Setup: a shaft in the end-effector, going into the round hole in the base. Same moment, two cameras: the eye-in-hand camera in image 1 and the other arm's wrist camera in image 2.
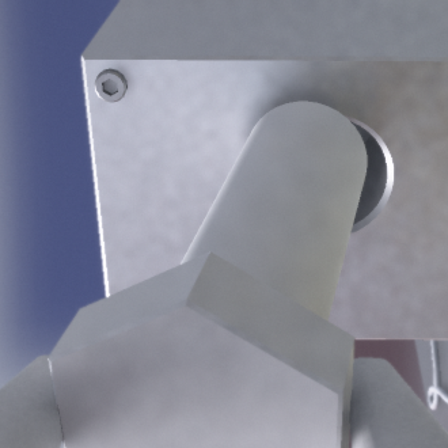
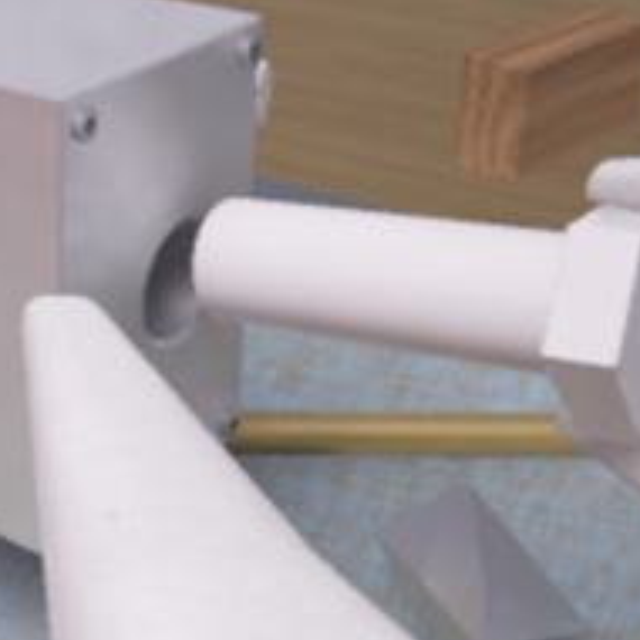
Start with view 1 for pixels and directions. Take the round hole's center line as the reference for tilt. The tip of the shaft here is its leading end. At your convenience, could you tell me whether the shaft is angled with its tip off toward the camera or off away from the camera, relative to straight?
Toward
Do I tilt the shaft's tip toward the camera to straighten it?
No.
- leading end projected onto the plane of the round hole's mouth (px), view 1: (305, 148)
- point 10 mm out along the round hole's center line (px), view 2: (226, 295)
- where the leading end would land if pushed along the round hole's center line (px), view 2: (201, 250)
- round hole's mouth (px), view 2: (182, 281)
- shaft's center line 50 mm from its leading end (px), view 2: (469, 292)
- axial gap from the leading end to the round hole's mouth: 6.7 mm
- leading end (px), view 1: (306, 160)
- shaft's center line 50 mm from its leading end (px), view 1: (253, 294)
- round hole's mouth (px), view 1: (327, 178)
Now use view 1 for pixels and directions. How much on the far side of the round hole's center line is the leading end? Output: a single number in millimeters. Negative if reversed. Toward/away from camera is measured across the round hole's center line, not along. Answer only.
-6.7
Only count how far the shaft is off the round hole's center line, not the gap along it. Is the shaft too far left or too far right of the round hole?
left
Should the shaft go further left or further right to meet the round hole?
right
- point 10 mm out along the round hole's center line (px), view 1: (328, 197)
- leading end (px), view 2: (231, 259)
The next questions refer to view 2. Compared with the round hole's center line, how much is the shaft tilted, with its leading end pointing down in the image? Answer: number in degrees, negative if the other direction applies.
7
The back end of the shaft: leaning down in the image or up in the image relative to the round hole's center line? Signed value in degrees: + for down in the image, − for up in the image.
-7
